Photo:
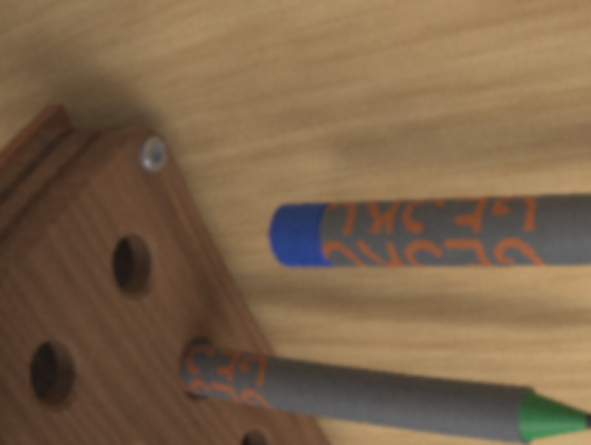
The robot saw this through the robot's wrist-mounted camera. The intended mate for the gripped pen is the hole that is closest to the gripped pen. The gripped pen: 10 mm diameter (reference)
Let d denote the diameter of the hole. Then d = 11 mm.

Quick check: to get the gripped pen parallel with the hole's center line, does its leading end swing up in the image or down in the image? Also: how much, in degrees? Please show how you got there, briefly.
Leading end at (283, 235)
50 mm back along its center line: (558, 229)
If it were straight, that would be at (561, 251)
The difference has a component of 20.6 px up in the image
At about 7.23 px/mm, that's 20.6 / 7.23 = 2.8 mm
Its back end leans asin(2.8 / 50) = 3° that way, so its leading end points down in the image
So: Up, 3 deg
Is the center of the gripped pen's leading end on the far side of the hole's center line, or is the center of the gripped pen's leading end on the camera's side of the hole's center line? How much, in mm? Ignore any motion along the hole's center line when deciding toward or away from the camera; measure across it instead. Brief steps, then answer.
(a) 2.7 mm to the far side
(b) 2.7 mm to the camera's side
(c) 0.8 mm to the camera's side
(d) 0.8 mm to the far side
Leading end at (283, 235), hole at (135, 264)
Gap along the axis ≈ 40.4 mm
Pushed straight in, it lands at (127, 222)
Its miss has a component of 10.1 px towards the camera
Scale that way ≈ 3.7 px/mm
Offset = 10.1 / 3.7 = 2.7 mm
So: b
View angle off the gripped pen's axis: 50 deg
